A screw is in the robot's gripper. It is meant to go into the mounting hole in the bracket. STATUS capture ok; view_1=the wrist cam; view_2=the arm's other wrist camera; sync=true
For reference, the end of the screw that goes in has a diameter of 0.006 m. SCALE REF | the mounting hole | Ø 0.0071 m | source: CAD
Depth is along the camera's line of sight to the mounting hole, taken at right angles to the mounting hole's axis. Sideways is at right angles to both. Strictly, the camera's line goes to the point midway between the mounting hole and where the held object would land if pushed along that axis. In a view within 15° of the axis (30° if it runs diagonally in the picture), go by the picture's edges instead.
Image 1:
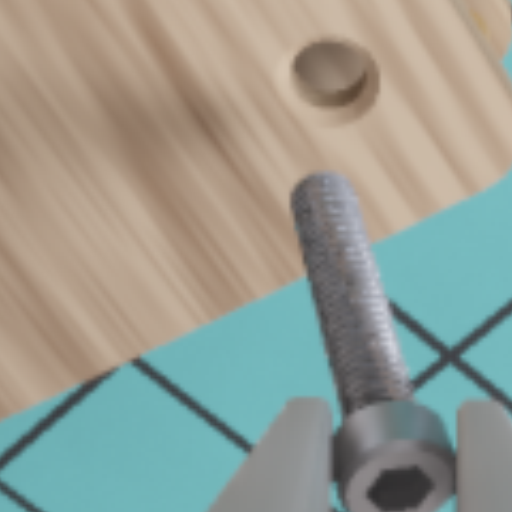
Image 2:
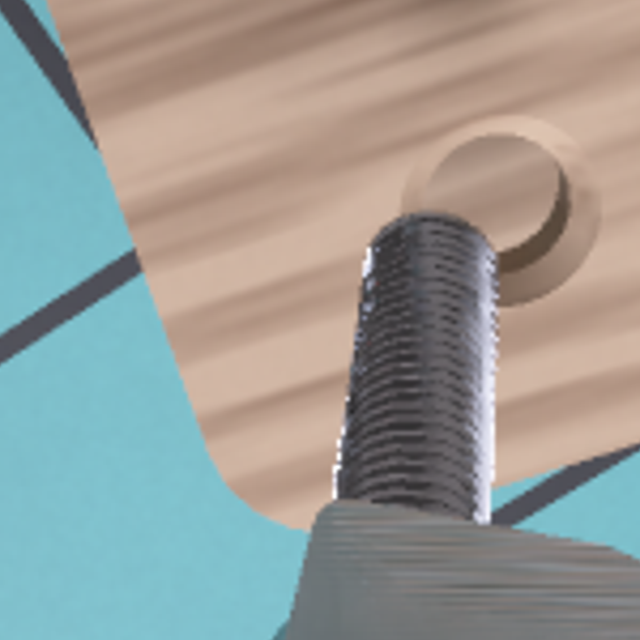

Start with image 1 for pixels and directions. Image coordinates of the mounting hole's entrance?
(327, 81)
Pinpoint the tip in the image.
(321, 195)
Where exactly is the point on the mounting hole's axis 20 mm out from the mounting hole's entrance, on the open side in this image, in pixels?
(318, 193)
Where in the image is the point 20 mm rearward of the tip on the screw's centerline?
(361, 344)
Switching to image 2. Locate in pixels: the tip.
(431, 267)
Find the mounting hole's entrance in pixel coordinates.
(500, 212)
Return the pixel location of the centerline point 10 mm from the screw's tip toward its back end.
(421, 380)
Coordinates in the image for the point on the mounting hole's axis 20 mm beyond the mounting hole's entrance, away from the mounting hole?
(569, 349)
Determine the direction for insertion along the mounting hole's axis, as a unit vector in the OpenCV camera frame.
[0.03, -0.34, 0.94]
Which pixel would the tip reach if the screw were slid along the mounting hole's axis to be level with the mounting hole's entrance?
(401, 191)
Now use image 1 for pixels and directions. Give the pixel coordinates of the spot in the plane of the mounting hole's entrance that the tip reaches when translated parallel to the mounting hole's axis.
(326, 128)
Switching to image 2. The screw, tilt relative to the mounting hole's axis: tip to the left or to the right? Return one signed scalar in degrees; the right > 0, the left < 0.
12
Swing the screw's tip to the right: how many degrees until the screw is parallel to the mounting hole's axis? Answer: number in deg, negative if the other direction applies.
-12
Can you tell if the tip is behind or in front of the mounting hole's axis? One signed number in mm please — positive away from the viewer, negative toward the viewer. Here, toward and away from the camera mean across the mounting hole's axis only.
-3.0
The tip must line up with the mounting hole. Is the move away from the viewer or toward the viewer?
away
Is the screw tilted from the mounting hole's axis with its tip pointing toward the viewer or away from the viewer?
toward
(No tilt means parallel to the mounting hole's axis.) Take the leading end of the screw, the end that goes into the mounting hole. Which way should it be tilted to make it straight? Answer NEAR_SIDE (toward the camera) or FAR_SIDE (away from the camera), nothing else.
FAR_SIDE
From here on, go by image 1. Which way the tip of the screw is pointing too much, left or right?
It points too much to the left.
